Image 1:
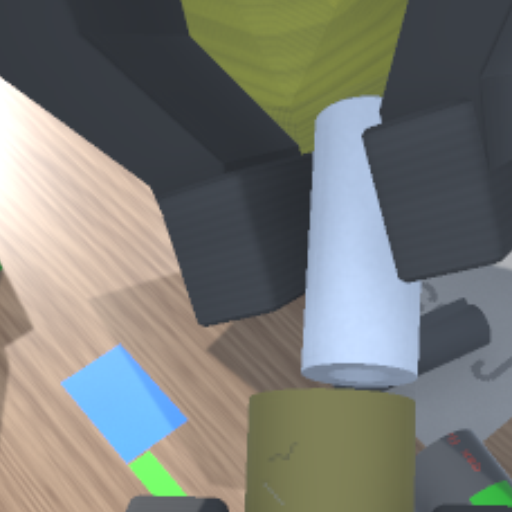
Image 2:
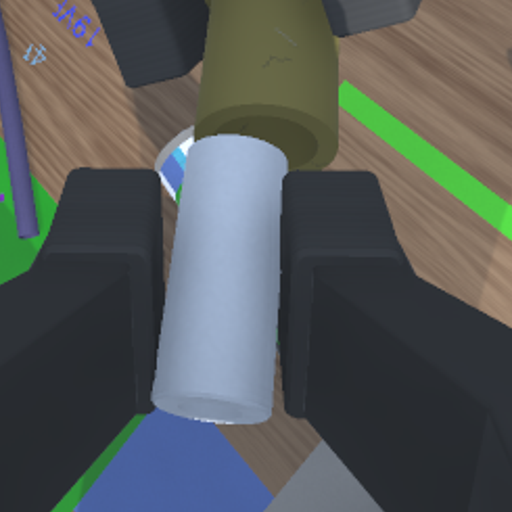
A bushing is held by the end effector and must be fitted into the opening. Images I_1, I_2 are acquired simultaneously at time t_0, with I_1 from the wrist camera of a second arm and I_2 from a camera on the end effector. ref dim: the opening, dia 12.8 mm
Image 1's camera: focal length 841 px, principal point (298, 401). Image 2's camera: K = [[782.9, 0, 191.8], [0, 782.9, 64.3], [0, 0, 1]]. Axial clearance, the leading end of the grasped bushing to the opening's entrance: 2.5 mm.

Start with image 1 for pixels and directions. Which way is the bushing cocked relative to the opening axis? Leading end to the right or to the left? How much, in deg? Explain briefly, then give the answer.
Leading end at (359, 375)
20 mm back along its center line: (367, 193)
If it were straight, that would be at (362, 191)
The difference has a component of 4.8 px to the right
At about 9.29 px/mm, that's 4.8 / 9.29 = 0.5 mm
Its back end leans asin(0.5 / 20) = 1° that way, so its leading end points to the left
Answer: 1° left

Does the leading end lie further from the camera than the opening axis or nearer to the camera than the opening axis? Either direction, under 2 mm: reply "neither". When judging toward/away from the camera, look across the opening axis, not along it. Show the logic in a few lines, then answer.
Image 1: leading end at (359, 375), opening at (331, 401)
Image 2: leading end at (236, 160), opening at (264, 144)
Let g be the gap along the axis, d the offset away from image 1's camera, and s the offset to the right in image 1
s ≈ 2.8 mm
In image 1 it looks 2.7 mm out along the axis: 0.99 g - 0.14 d = 2.7
In image 2 it looks 2.1 mm out along the axis: 0.86 g + 0.46 d + 0.23 s = 2.1
Solving: g = 2.5 mm, d = -1.5 mm
Answer: neither

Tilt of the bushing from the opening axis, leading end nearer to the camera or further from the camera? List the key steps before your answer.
Leading end at (359, 375)
20 mm back along its center line: (367, 193)
If it were straight, that would be at (362, 191)
The difference has a component of 2.0 px further from the camera
At about 3.58 px/mm, that's 2.0 / 3.58 = 0.6 mm
Its back end leans asin(0.6 / 20) = 2° that way, so its leading end points nearer to the camera
Answer: Nearer
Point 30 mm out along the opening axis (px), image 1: (338, 132)
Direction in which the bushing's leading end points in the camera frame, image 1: [-0.06, 0.98, -0.16]
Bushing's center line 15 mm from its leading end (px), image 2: (224, 282)
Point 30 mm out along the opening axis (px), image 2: (246, 405)
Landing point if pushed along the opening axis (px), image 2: (238, 142)
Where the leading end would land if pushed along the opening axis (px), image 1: (358, 399)
